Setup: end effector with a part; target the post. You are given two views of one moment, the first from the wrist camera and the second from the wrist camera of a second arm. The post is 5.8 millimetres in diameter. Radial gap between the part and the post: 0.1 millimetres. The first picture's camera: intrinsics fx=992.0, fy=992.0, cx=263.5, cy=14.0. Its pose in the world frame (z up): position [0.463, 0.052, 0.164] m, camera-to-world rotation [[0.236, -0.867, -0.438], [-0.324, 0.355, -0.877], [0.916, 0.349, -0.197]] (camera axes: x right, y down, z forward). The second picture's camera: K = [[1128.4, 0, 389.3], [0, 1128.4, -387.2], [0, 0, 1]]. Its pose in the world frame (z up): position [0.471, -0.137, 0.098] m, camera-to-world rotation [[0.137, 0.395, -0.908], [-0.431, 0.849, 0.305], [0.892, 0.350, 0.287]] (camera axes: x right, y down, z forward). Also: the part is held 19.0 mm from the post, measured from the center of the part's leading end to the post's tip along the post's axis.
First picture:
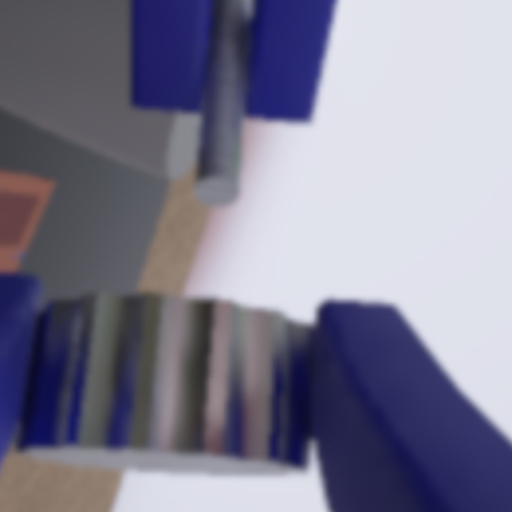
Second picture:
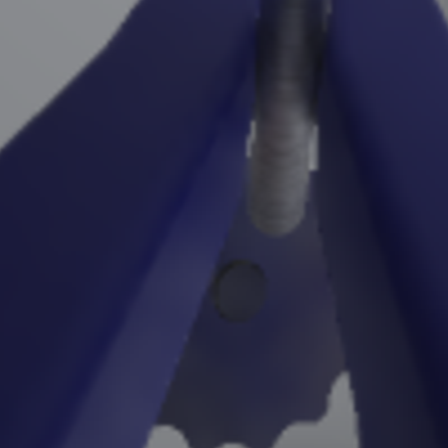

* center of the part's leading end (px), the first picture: [177, 324]
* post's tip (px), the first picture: [217, 192]
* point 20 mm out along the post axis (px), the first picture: [206, 338]
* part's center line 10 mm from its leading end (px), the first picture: [168, 423]
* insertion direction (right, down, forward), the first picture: [0.02, -0.66, 0.75]
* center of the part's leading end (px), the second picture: [239, 290]
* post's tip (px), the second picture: [276, 205]
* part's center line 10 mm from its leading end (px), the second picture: [241, 293]
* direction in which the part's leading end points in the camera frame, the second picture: [0.09, -0.53, -0.84]
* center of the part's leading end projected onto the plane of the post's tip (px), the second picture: [243, 210]
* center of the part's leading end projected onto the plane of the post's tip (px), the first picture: [190, 186]

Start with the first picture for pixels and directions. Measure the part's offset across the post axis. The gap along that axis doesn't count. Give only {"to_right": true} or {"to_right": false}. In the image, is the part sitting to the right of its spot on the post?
{"to_right": false}

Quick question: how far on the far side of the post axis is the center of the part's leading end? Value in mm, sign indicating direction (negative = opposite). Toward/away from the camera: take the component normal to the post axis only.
-1

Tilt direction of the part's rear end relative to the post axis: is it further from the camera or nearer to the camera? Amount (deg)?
further, 20.2°
